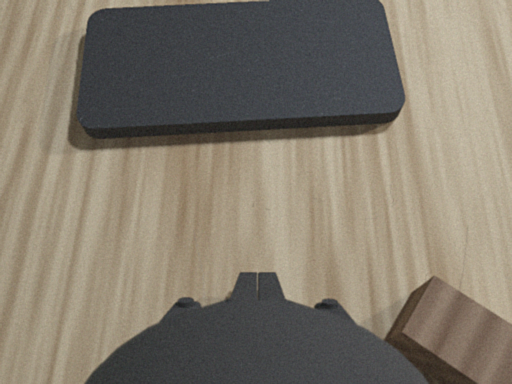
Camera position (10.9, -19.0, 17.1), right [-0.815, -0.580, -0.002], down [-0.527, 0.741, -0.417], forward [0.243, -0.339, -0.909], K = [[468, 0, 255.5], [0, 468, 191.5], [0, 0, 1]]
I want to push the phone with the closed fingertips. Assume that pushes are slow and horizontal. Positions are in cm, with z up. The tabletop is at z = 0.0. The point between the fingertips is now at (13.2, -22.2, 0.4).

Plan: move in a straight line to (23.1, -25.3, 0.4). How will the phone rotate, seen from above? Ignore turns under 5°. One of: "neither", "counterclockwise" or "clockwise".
clockwise

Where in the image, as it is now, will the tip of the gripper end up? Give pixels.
(111, 96)

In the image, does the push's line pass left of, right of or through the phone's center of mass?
Left of it
